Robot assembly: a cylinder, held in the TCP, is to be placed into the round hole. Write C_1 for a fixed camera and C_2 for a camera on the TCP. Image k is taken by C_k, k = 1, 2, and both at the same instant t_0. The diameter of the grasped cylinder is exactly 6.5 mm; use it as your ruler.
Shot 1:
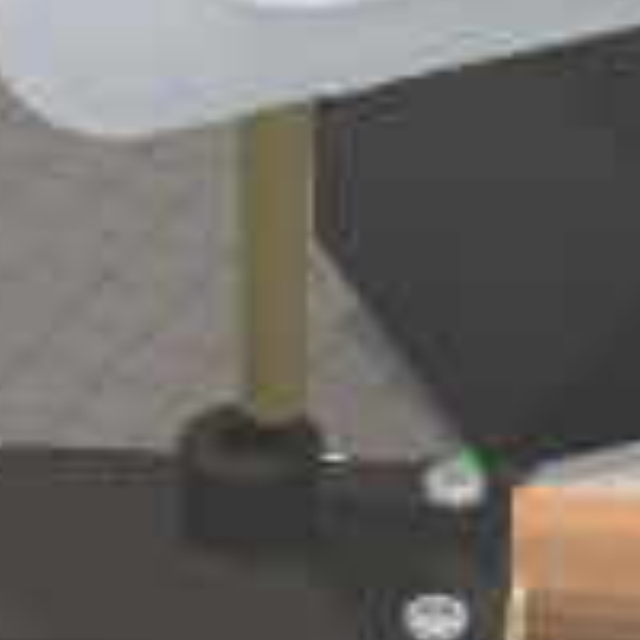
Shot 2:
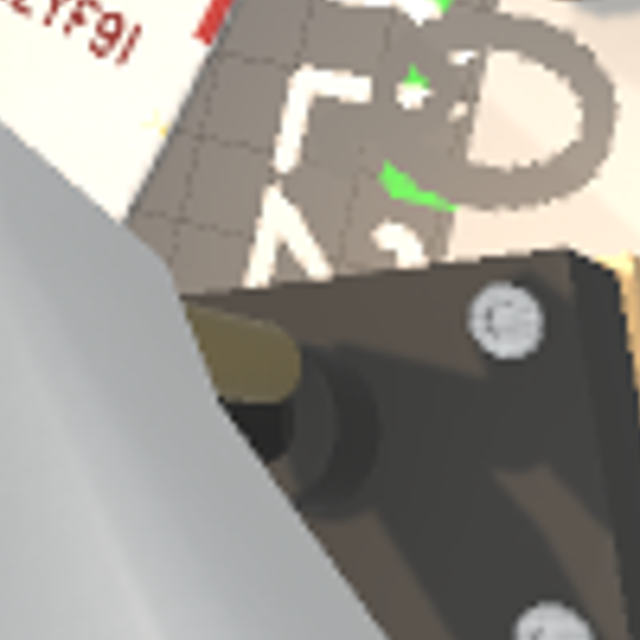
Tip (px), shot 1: (273, 413)
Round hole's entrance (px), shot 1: (249, 436)
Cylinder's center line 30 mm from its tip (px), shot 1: (272, 135)
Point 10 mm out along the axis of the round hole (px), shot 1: (249, 345)
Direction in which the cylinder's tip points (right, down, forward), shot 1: [0.04, 0.81, 0.58]
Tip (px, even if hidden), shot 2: (269, 364)
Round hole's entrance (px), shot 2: (254, 419)
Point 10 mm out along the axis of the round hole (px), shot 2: (197, 411)
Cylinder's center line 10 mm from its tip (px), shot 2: (213, 353)
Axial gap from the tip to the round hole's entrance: 0 mm
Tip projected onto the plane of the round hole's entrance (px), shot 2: (270, 364)
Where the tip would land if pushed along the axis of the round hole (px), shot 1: (273, 415)
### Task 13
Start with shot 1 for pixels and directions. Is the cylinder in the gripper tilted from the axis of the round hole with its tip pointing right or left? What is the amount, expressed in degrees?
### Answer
0°
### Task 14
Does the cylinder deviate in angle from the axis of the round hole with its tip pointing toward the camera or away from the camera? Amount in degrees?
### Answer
0°
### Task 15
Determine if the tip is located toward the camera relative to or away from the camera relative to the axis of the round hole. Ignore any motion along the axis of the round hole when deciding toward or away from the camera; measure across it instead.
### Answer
Away
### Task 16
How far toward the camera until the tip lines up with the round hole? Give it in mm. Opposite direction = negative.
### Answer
+4
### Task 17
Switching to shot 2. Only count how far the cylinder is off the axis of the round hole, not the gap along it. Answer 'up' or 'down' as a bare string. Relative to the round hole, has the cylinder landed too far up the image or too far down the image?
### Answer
up
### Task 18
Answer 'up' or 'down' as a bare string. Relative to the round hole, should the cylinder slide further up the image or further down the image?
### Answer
down
